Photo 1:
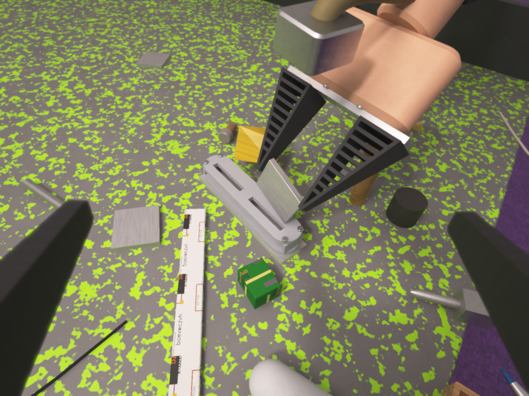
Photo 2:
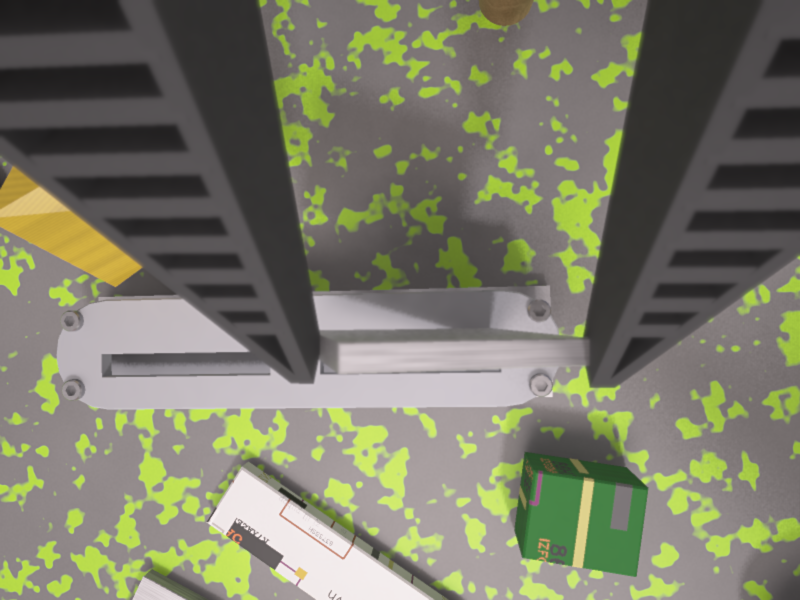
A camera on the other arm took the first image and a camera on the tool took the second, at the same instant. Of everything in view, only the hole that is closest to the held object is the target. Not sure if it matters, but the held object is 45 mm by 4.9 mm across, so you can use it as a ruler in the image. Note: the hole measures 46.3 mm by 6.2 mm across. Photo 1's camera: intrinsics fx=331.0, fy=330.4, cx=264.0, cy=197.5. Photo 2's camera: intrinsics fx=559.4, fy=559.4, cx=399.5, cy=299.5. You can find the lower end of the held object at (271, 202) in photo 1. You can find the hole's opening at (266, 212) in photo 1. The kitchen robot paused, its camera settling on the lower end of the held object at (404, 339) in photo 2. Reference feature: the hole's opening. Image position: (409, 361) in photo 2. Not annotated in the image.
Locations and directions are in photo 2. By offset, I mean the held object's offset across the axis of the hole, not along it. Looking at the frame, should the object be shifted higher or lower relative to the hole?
Lower
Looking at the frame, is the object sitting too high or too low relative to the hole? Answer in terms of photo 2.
Too high
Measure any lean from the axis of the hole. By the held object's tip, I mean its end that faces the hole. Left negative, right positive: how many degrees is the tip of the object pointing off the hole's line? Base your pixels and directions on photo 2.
-21°
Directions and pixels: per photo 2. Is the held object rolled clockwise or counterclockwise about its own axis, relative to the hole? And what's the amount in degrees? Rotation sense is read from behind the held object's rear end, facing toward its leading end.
1° clockwise
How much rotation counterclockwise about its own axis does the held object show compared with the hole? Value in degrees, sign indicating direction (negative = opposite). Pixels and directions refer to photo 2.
-1
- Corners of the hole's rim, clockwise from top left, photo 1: (247, 199), (253, 196), (285, 227), (280, 230)
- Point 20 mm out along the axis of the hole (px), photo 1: (267, 198)
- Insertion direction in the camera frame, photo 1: [-0.06, 0.68, 0.73]
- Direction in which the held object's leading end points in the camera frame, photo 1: [-0.28, 0.42, 0.86]
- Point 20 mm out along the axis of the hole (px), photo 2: (402, 371)
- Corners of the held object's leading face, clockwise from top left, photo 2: (308, 330), (491, 328), (491, 347), (308, 351)
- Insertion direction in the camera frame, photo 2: [0.09, 0.00, 1.00]
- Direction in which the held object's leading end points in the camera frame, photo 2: [-0.27, 0.01, 0.96]
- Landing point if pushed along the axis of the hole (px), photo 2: (407, 336)
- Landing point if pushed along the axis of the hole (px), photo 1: (271, 209)
